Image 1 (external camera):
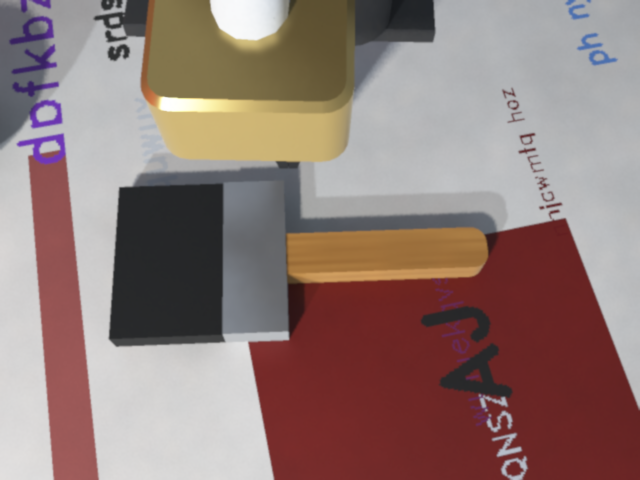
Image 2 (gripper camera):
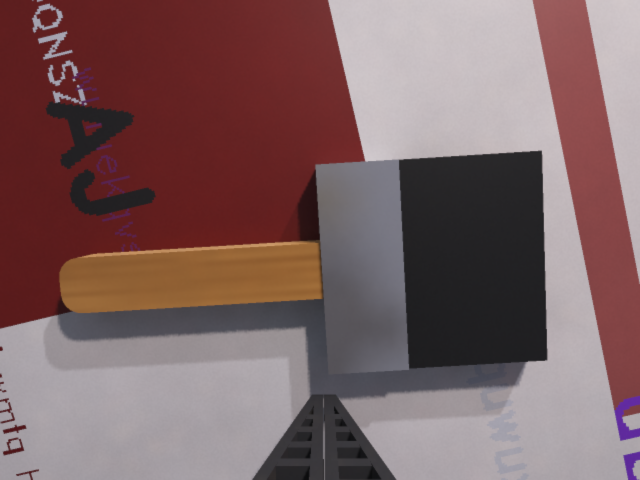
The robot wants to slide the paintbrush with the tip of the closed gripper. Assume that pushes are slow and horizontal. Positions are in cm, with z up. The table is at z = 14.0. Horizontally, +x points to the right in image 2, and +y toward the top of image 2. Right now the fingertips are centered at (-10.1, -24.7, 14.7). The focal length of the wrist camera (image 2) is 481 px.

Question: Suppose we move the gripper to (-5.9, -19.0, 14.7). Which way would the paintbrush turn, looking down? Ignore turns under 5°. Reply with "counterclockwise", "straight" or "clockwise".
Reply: counterclockwise
